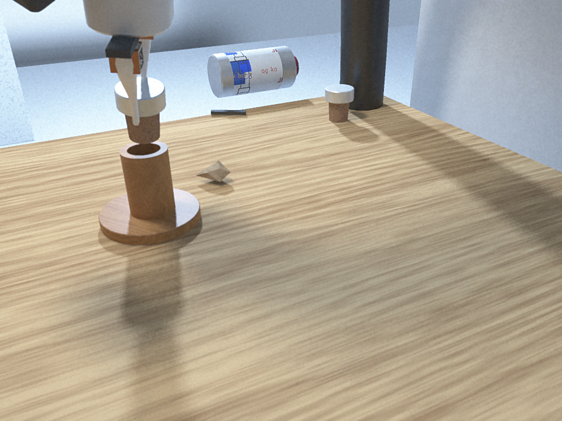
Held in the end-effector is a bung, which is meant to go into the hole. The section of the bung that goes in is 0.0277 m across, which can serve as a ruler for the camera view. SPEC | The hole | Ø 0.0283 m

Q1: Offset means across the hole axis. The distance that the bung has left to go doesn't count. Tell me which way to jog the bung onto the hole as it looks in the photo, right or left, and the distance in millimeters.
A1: Left, 2.3 millimeters
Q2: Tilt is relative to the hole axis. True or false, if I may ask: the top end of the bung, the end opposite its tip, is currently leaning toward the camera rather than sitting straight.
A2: True
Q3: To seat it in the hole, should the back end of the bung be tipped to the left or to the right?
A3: left
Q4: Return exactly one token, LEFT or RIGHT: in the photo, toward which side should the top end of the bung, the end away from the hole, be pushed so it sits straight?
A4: LEFT
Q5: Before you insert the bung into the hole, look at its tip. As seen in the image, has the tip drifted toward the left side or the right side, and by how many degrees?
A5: The left side, 2.3 degrees
